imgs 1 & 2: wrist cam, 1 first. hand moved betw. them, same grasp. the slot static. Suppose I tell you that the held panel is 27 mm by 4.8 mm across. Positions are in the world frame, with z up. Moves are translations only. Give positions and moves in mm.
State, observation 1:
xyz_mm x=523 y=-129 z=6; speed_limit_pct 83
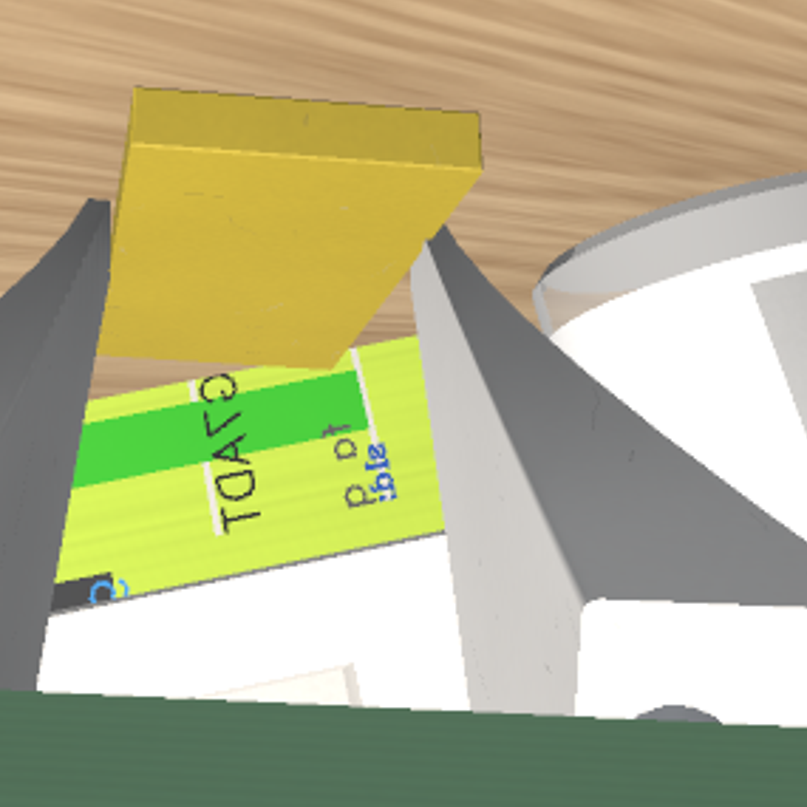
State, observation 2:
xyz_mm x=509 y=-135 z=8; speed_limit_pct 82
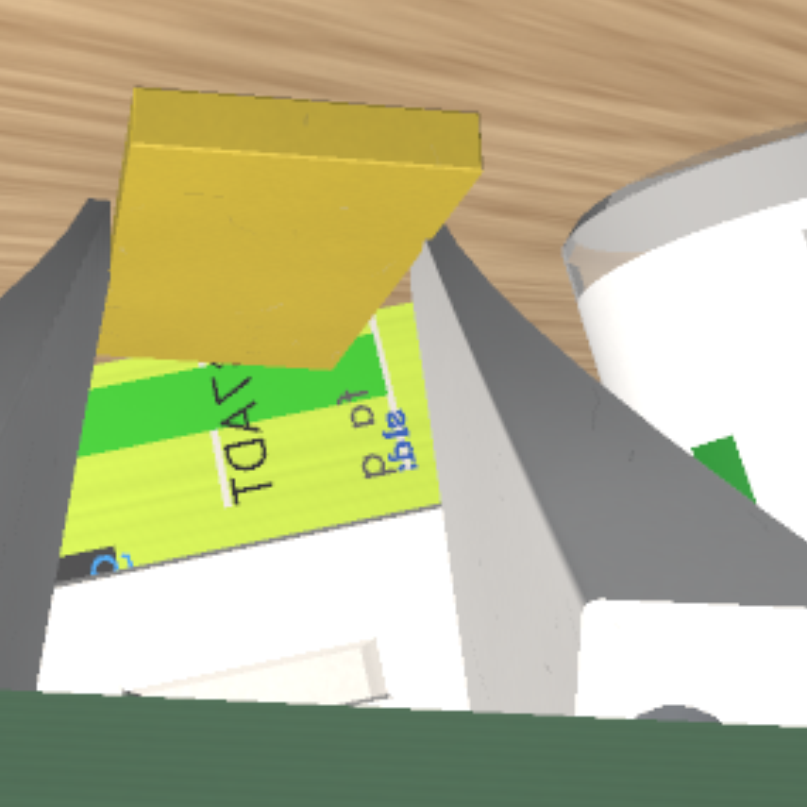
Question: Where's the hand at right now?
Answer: x=509 y=-135 z=8
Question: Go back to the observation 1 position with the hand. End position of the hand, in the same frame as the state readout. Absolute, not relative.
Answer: x=523 y=-129 z=6
